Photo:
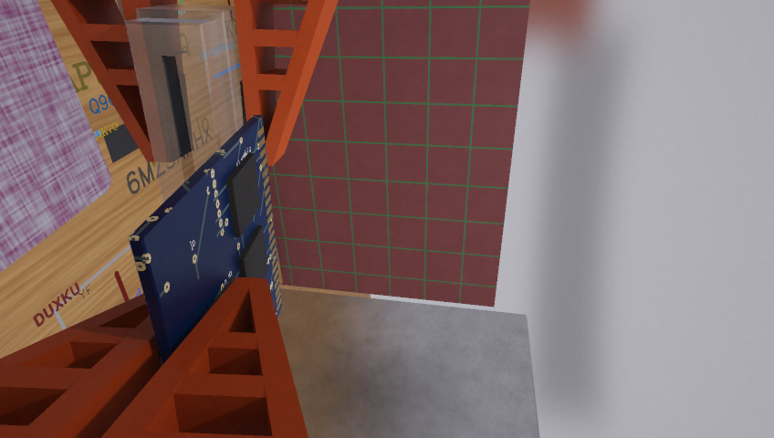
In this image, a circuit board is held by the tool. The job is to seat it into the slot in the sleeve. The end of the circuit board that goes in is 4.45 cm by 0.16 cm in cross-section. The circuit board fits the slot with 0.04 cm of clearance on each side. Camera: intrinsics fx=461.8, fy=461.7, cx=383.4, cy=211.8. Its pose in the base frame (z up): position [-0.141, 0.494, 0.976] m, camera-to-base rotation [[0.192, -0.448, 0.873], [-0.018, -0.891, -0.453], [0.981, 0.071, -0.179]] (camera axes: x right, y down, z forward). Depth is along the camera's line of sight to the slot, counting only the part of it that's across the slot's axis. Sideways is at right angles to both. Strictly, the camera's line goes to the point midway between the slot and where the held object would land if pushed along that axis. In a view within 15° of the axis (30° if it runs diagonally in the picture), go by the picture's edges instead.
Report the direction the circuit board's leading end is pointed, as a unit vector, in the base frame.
[0.99, 0.02, -0.15]
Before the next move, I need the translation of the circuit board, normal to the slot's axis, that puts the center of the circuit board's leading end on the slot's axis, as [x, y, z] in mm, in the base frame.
[-2.4, 10.0, -14.8]
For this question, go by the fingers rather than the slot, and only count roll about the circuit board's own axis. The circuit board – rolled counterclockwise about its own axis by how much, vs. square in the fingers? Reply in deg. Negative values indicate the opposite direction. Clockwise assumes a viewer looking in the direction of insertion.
0
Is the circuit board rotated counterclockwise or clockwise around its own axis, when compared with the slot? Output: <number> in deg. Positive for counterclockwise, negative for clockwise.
0
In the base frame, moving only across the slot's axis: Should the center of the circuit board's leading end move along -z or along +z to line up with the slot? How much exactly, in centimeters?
1.48 cm -z
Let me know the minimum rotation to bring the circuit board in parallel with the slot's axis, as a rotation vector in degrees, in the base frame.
[0, 1, -1]
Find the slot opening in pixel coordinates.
(189, 174)
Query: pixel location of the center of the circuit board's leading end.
(269, 220)
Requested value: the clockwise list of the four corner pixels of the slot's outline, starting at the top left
(161, 55), (175, 56), (211, 270), (200, 269)
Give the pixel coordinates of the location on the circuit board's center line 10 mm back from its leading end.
(255, 246)
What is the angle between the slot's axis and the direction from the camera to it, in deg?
33
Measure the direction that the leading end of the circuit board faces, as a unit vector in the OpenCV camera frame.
[0.05, -0.47, 0.88]
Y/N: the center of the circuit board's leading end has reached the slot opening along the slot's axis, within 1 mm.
yes
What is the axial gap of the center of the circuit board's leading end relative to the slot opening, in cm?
0.06
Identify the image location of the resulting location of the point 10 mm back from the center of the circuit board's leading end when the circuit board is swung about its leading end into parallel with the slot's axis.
(256, 245)
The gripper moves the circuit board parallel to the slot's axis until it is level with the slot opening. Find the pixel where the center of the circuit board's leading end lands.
(270, 219)
